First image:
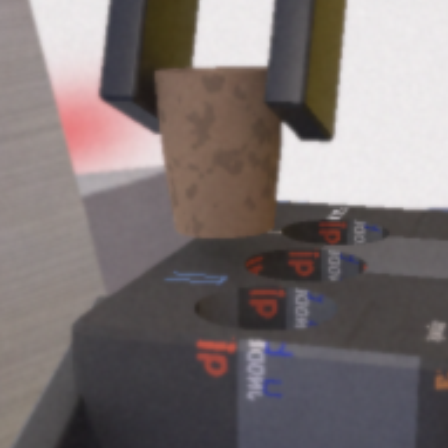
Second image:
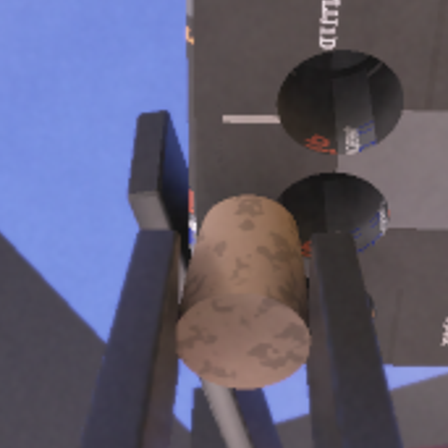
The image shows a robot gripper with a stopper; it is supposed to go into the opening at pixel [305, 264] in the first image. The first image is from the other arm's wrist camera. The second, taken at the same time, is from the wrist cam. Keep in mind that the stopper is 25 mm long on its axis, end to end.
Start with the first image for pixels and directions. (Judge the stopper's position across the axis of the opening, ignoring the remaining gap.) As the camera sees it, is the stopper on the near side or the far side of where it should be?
the far side

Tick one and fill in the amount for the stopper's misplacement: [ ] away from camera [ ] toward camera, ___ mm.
Away from camera, 4 mm
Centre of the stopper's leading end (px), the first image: (224, 227)
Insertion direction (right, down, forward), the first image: [-0.01, 0.97, 0.26]
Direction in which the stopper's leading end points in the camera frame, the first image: [0.02, 0.97, 0.24]
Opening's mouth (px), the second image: (330, 218)
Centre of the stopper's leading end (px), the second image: (249, 233)
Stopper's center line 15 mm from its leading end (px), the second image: (245, 295)
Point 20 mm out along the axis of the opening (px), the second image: (336, 302)
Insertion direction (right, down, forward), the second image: [0.01, -0.65, 0.76]
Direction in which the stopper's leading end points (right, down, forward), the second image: [0.04, -0.63, 0.77]
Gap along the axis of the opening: 0.5 cm
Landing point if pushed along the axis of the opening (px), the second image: (249, 214)
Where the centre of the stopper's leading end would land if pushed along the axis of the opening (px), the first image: (225, 256)
